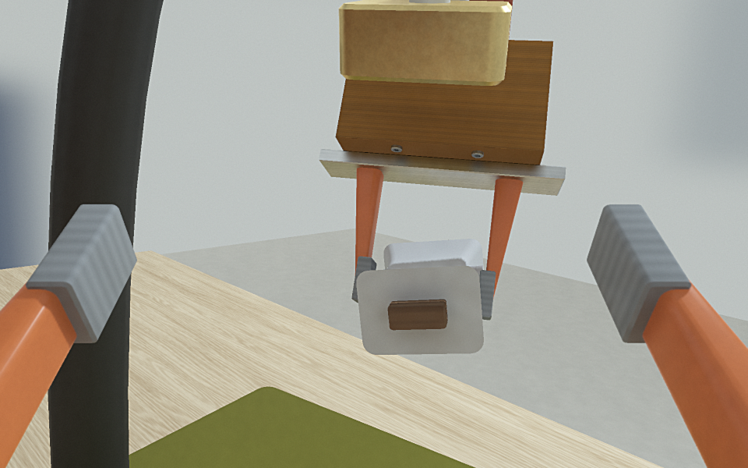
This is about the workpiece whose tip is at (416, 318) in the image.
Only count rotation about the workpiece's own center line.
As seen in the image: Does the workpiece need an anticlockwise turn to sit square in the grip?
No
